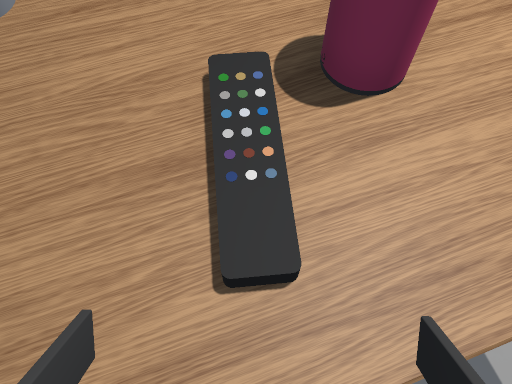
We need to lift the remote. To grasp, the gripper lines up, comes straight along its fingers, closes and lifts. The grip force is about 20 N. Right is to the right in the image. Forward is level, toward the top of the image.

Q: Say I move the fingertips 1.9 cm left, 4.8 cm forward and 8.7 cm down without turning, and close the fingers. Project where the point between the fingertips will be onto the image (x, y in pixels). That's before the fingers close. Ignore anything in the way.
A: (221, 272)

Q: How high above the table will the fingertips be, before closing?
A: 1.0 cm

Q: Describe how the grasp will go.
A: It's held firmly, and lifts cleanly.

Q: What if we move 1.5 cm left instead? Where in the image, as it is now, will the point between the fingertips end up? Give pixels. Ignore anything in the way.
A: (207, 336)

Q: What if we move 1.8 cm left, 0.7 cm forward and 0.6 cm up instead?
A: (198, 310)
